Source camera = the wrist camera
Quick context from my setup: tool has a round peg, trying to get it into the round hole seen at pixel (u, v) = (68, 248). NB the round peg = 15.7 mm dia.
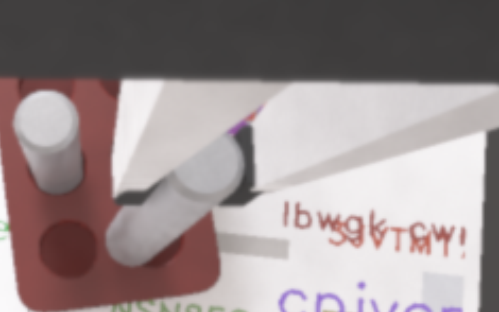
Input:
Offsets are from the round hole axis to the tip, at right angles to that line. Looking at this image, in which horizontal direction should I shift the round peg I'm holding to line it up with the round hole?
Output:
To the left.
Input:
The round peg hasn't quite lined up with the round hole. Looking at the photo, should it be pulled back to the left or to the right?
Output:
It should be pulled back to the left.
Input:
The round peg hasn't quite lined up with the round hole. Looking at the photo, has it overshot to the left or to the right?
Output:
It has overshot to the right.
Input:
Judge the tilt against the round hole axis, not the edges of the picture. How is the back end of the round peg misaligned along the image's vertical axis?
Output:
Tilted up
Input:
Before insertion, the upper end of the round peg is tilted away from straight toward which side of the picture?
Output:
Right
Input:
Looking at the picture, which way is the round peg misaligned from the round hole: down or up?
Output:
Up
